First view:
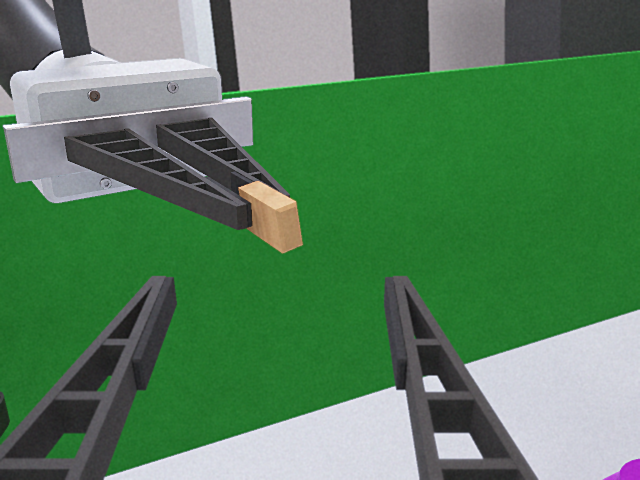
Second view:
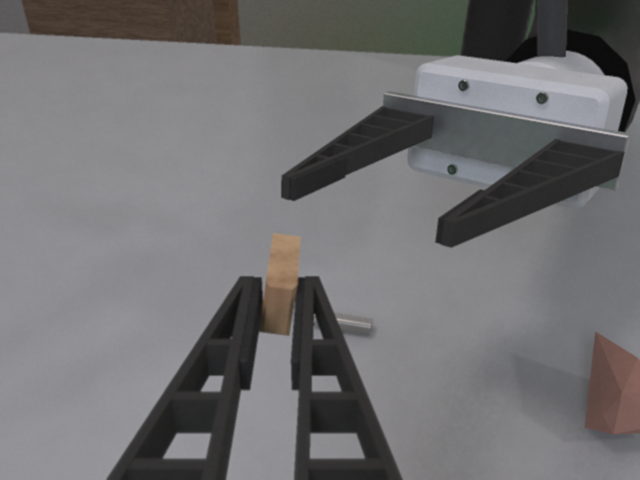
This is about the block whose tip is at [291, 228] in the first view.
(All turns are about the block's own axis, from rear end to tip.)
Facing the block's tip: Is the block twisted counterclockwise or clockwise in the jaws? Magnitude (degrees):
9 deg counterclockwise
